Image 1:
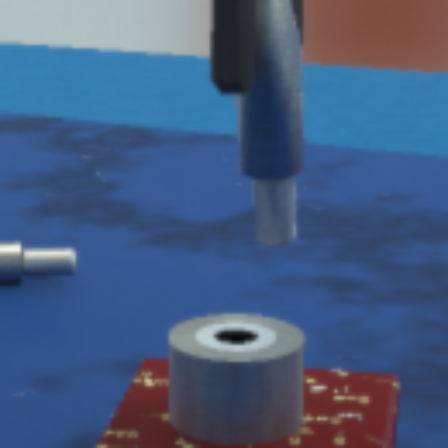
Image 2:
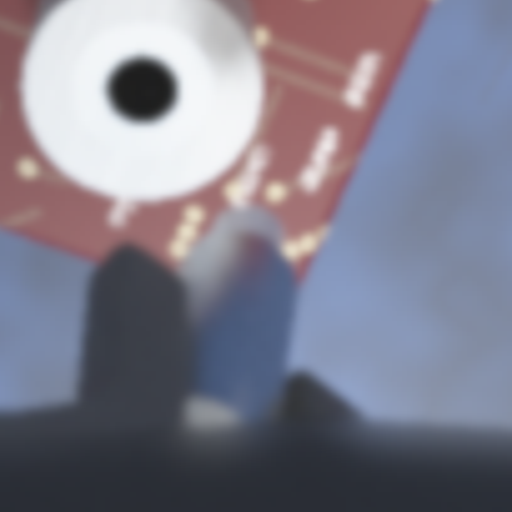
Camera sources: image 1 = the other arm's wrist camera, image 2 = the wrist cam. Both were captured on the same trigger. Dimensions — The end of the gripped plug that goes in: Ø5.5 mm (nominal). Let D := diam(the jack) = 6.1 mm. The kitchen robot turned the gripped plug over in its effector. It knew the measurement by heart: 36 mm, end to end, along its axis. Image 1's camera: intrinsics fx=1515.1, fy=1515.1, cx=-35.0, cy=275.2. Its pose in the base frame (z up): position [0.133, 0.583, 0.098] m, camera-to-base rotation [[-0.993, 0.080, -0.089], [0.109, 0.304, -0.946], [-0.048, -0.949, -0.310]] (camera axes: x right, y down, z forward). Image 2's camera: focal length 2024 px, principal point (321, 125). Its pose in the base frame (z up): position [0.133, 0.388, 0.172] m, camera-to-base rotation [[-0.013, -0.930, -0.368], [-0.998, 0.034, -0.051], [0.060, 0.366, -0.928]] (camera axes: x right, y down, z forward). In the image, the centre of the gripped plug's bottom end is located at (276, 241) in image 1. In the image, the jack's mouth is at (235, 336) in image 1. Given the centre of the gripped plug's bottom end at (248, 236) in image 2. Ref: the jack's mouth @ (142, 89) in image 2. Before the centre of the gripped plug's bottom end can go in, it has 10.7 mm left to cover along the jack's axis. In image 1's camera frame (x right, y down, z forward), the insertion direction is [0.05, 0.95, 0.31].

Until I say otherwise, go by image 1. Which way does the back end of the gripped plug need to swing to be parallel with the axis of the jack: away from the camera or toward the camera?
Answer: away

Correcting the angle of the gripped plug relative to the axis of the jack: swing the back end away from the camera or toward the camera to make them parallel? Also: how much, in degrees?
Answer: away, 7°

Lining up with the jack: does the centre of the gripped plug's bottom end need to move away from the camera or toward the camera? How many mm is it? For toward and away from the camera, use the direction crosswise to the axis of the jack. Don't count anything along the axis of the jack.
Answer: toward, 10 mm

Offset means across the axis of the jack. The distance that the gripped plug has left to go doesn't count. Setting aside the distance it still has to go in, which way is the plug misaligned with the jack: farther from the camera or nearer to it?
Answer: Farther

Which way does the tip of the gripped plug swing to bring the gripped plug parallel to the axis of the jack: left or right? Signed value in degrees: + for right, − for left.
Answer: -3

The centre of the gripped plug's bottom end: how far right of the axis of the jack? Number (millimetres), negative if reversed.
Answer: 5

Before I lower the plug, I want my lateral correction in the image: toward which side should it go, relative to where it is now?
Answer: The left.
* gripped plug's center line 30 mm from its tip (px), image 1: (266, 34)
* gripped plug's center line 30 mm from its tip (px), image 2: (209, 402)
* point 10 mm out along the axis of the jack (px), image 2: (139, 137)
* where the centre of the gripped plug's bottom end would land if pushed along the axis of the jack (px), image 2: (245, 179)
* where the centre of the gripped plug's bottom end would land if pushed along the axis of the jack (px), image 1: (274, 313)
